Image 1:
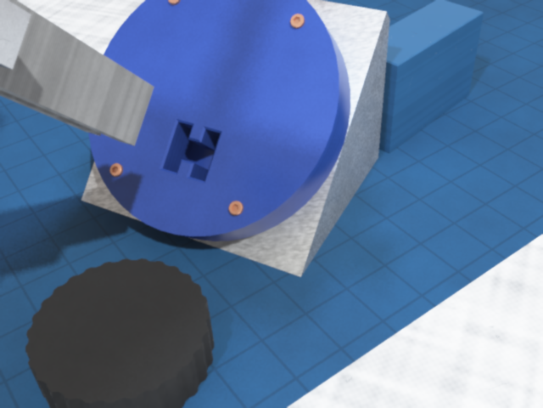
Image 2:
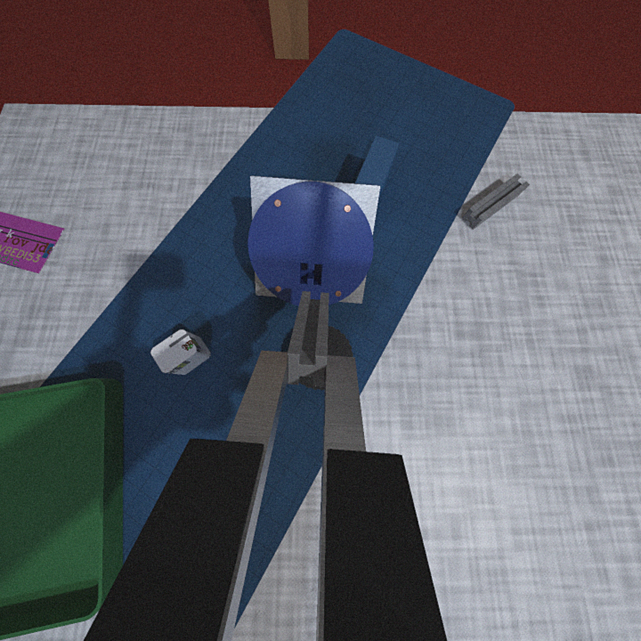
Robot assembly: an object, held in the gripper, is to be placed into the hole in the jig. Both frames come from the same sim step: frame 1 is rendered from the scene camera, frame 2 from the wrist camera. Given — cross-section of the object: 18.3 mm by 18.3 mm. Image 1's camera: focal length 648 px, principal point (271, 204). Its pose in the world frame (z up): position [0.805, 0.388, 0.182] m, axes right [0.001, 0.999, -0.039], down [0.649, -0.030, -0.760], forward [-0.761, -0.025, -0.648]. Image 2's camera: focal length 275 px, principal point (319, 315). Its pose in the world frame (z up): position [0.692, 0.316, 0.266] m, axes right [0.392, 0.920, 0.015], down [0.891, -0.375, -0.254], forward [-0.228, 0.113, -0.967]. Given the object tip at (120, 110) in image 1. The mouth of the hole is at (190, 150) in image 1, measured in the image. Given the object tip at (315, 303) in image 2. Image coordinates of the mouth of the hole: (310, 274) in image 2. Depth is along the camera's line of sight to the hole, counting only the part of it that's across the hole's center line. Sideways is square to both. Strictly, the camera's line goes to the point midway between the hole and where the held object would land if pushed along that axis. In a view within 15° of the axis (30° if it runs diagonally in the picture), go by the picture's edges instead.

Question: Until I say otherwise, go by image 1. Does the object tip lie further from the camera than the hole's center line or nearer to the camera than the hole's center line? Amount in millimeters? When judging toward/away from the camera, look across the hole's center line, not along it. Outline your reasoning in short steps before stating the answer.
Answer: Image 1: tip at (120, 110), hole at (190, 150)
Image 2: tip at (315, 303), hole at (310, 274)
Let g be the gap along the axis, d the offset away from image 1's camera, and s the offset downward in image 1
s ≈ -1.5 mm
In image 1 it looks 23.8 mm out along the axis: 0.51 g + 0.86 d = 23.8
In image 2 it looks 7.4 mm across the axis (right is positive): -1.0 d - 0.02 s = 7.4
Solving: g = 59.1 mm, d = -7.4 mm
So: nearer, 7.4 mm
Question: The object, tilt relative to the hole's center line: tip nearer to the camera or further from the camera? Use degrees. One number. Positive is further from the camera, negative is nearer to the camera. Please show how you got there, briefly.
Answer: Tip at (120, 110)
30 mm back along its center line: (55, 76)
If it were straight, that would be at (55, 76)
The difference has a component of 0.0 px nearer to the camera
At about 3.05 px/mm, that's 0.0 / 3.05 = 0.0 mm
Its rear end leans asin(0.0 / 30) = 0° that way
So: 0
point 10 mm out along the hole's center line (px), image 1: (177, 144)
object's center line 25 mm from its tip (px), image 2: (312, 320)
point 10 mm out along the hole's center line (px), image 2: (309, 278)
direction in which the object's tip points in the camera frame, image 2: [0.04, -0.47, 0.88]
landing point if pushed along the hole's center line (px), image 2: (318, 275)
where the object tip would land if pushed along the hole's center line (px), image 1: (206, 154)
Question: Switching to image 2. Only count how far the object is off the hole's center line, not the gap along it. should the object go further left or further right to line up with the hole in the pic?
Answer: further left
